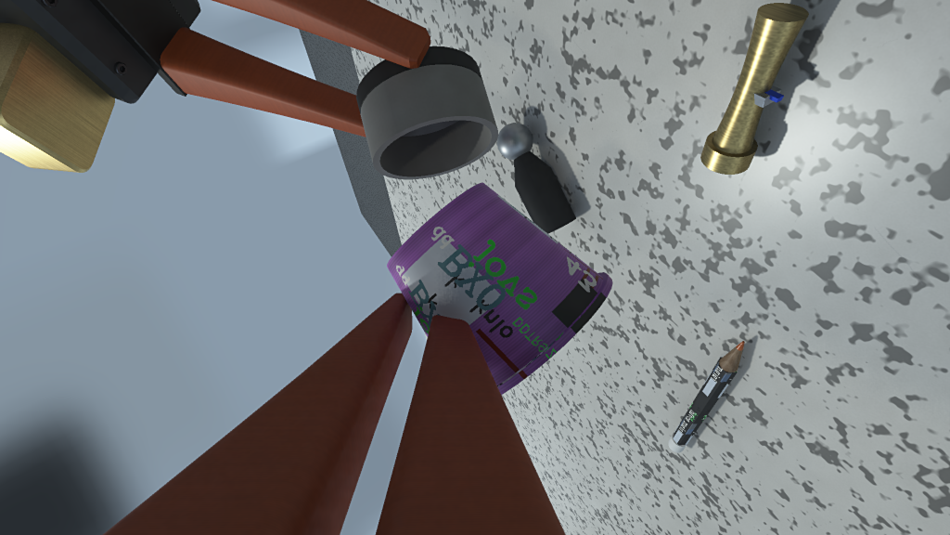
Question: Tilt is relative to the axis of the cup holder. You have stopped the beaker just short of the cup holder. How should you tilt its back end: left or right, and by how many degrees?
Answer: Left, 25.4°

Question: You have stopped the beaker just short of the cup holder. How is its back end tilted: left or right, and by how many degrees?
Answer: Right, 25.4°

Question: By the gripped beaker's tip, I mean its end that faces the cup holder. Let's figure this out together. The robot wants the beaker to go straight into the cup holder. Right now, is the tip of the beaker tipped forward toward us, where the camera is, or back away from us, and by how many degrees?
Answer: Forward toward us, 8.5 degrees.

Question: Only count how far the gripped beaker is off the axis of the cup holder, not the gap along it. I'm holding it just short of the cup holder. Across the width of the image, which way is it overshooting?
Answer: To the left.

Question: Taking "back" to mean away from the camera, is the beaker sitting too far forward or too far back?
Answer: too far forward

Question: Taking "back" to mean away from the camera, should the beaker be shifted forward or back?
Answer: back

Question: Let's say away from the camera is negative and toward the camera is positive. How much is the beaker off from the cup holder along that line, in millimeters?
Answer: +26.2 mm
